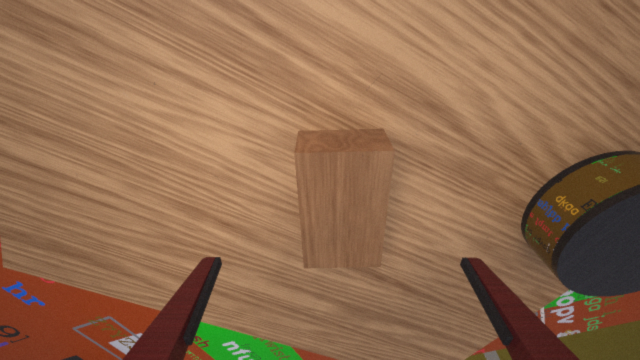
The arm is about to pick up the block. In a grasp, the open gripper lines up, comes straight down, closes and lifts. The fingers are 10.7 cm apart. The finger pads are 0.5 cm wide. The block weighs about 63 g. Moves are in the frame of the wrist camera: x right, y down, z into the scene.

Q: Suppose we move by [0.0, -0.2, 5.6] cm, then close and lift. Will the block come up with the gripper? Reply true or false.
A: true

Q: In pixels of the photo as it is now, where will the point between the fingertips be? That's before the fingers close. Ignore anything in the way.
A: [335, 233]
